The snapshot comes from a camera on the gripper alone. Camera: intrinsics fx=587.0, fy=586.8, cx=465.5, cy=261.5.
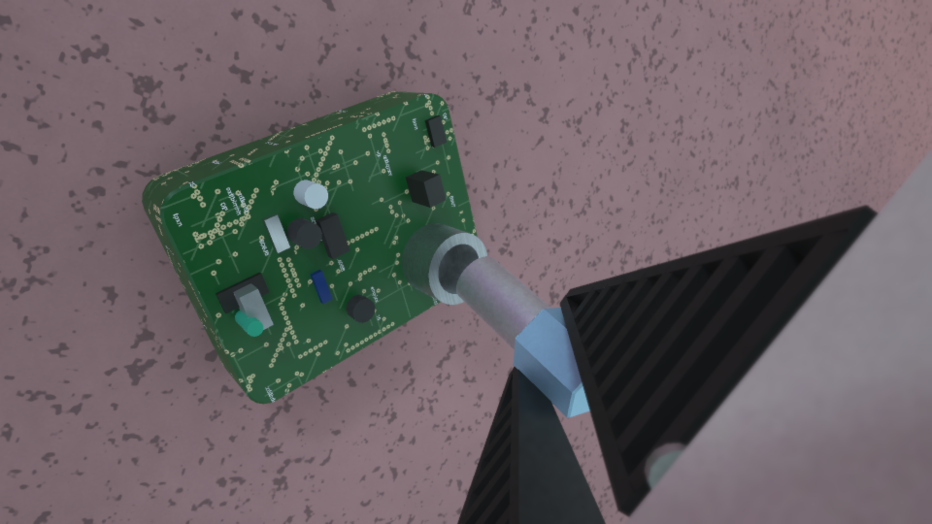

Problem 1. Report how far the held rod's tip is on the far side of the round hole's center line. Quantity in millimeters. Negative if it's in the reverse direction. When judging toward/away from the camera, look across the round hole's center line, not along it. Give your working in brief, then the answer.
Tip at (476, 277), round hole at (459, 269)
Gap along the axis ≈ 8.8 mm
Pushed straight in, it lands at (456, 269)
Its miss has a component of 2.6 px to the near side
Scale that way ≈ 2.76 px/mm
Offset = 2.6 / 2.76 = 0.9 mm
Answer: -0.9
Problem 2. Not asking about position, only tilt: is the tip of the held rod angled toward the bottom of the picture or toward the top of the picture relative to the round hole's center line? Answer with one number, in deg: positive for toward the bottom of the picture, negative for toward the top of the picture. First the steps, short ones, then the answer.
Tip at (476, 277)
30 mm back along its center line: (556, 350)
If it were straight, that would be at (561, 314)
The difference has a component of 36.3 px toward the bottom of the picture
At about 4.41 px/mm, that's 36.3 / 4.41 = 8.2 mm
Its rear end leans asin(8.2 / 30) = 16° that way, so its tip points toward the top of the picture
Answer: -16
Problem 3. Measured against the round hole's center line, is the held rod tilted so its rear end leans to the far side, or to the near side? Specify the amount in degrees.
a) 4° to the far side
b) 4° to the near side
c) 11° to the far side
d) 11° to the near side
c
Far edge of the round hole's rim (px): (476, 276)
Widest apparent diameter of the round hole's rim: 52 px
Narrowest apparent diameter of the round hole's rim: 39 px
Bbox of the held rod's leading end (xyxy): [456, 256, 496, 298]
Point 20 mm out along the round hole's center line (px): (508, 289)
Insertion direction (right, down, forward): [-0.62, -0.25, 0.75]
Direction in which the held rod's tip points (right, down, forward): [-0.60, -0.54, 0.58]
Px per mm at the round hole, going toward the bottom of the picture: 3.7
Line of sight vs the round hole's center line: 41°
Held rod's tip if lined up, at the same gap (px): (479, 277)
